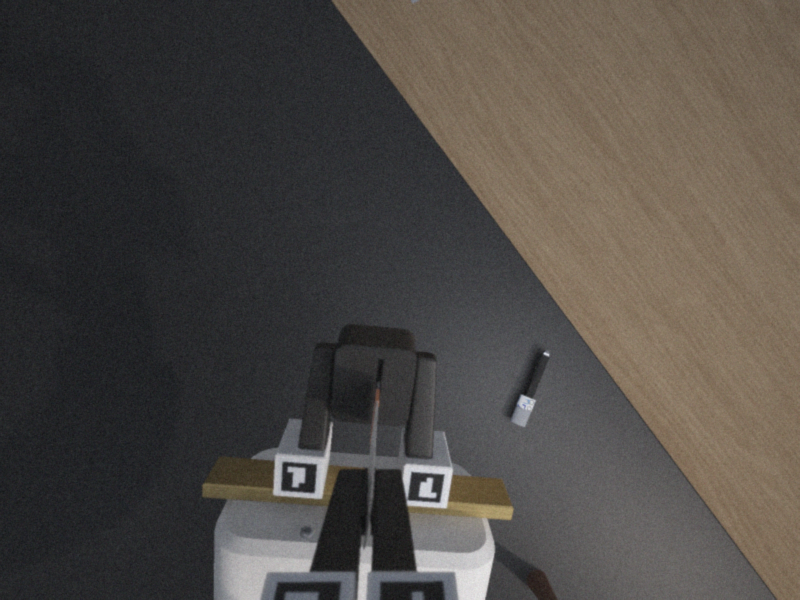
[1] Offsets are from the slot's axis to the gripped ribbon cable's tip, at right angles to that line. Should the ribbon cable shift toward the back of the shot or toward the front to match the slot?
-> Toward the front
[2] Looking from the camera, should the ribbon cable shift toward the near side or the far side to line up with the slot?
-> Near side
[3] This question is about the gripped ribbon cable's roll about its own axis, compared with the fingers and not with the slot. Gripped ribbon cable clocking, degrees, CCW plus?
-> -7°
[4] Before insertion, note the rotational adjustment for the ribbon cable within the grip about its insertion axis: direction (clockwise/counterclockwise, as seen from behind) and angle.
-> Counterclockwise, 7°
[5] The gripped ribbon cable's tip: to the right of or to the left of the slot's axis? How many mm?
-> 0.6 mm left
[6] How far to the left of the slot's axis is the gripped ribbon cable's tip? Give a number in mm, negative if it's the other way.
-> 0.6
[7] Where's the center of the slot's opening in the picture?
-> (378,383)
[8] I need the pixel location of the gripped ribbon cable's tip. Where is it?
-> (375,404)
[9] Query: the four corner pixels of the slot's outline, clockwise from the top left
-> (378,359), (383,359), (378,407), (373,406)
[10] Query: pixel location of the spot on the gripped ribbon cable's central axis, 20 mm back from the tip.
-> (372,446)
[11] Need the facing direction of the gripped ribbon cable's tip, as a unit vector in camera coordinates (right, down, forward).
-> [-0.01, -0.42, 0.91]
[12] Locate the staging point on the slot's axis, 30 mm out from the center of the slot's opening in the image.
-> (375,445)
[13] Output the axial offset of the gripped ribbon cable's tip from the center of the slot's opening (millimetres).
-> 2.6
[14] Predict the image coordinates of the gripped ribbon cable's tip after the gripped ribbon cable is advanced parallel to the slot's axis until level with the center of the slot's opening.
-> (375,399)
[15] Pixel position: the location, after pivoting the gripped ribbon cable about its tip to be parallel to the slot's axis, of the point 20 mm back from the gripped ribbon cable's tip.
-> (373,445)
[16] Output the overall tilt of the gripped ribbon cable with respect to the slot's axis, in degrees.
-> 1
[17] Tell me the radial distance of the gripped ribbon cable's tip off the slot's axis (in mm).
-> 6.5
